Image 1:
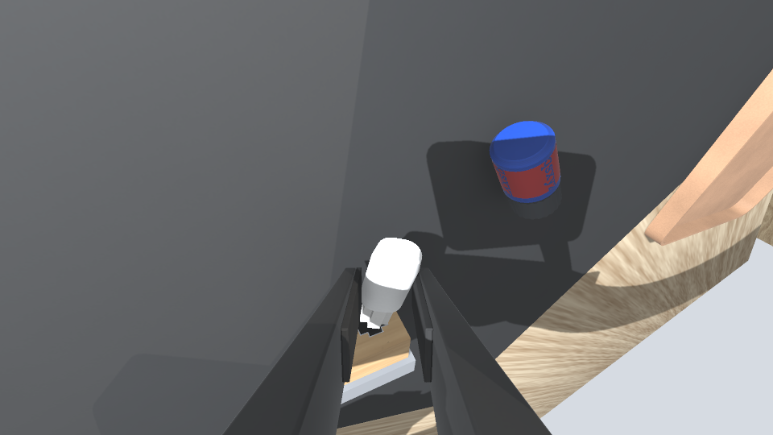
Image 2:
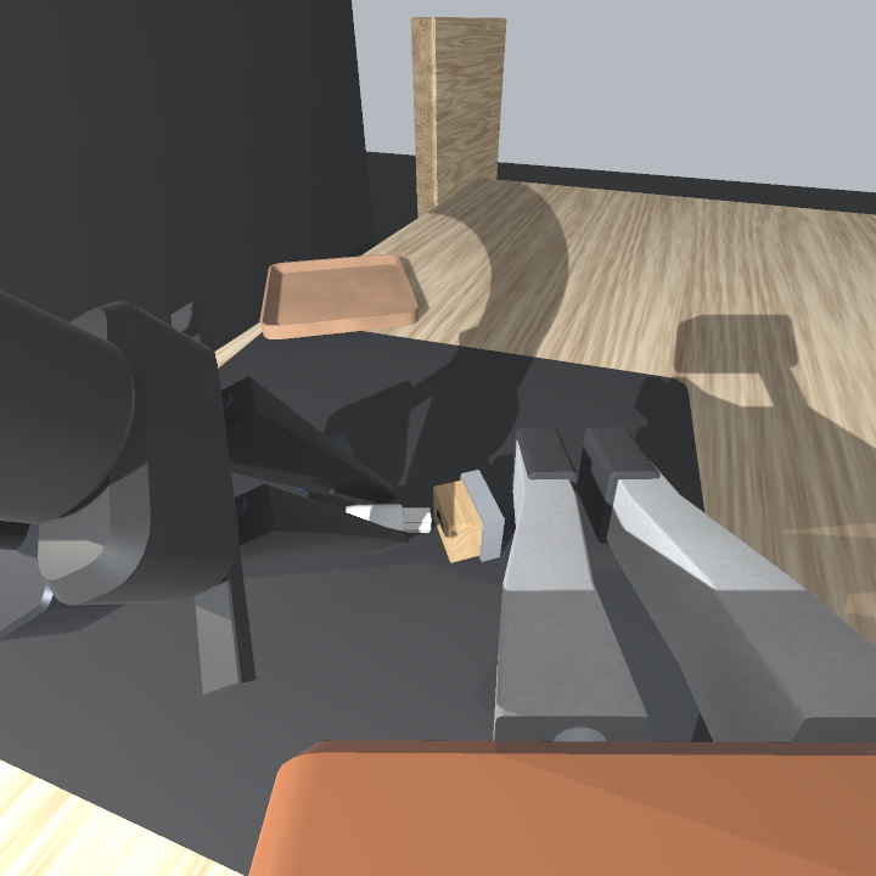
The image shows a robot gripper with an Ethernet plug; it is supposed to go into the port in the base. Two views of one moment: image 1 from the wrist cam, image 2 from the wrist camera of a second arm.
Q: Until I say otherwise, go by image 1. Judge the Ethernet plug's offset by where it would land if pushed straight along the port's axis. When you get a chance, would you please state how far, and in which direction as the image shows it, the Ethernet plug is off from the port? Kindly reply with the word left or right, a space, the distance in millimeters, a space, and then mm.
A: right 1 mm

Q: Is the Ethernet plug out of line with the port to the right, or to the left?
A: right

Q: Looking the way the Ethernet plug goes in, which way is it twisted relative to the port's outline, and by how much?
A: Clockwise, 24.0°

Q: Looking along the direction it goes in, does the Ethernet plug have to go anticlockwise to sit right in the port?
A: Yes

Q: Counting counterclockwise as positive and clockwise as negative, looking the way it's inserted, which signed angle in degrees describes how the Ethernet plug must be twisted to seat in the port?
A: 24.0°

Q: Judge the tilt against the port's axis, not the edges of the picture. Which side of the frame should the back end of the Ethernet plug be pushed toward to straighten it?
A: Left

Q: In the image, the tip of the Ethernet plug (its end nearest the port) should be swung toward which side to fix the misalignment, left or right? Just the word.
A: right

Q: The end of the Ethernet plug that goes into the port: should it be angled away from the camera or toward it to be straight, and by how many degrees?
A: Toward the camera, 5.0°

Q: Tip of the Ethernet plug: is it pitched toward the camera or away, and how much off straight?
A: Away, 5.0°
